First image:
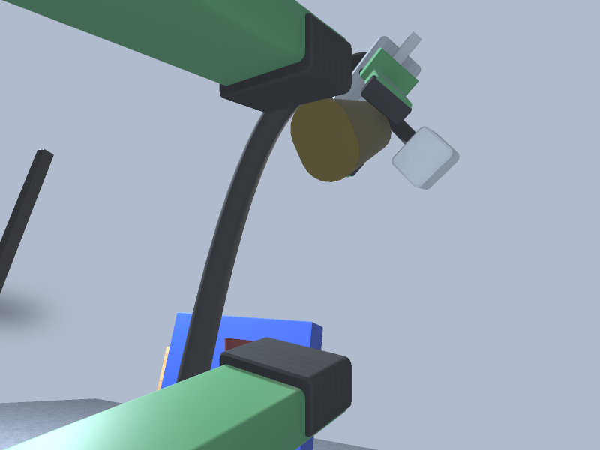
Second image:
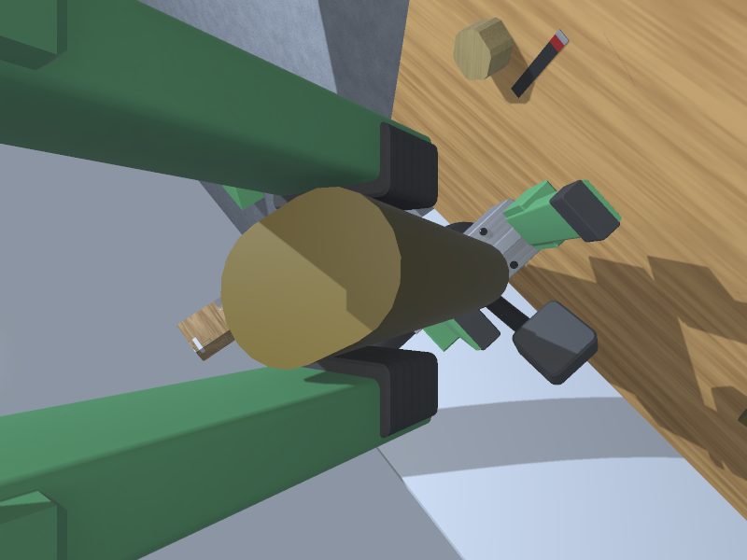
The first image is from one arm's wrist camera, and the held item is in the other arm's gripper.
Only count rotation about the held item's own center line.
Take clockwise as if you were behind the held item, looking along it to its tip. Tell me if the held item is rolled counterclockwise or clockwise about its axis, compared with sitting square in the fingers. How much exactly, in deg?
25 degrees counterclockwise

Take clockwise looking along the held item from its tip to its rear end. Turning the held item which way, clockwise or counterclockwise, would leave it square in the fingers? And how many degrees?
25 degrees counterclockwise

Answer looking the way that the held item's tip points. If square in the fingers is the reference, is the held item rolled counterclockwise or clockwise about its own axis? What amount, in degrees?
25 degrees counterclockwise

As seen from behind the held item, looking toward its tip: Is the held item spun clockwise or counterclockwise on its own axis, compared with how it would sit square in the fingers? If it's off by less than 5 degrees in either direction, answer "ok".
Counterclockwise
